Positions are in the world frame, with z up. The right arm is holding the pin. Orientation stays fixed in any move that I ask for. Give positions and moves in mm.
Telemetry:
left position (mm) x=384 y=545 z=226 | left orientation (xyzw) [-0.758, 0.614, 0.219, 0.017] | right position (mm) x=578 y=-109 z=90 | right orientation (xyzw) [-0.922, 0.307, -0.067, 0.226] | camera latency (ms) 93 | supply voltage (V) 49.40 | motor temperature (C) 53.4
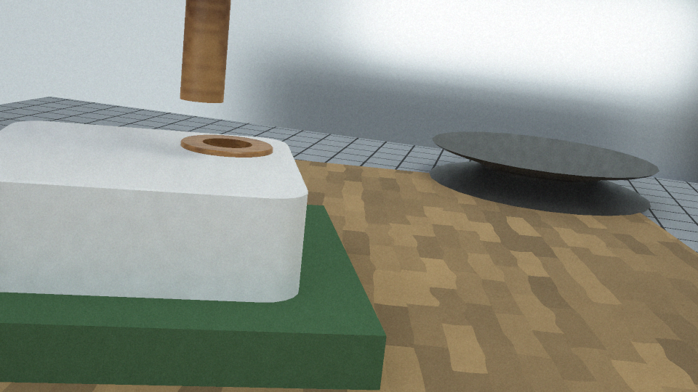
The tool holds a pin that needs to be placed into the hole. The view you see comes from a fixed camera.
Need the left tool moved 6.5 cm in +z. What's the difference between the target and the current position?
x=0 y=0 z=65
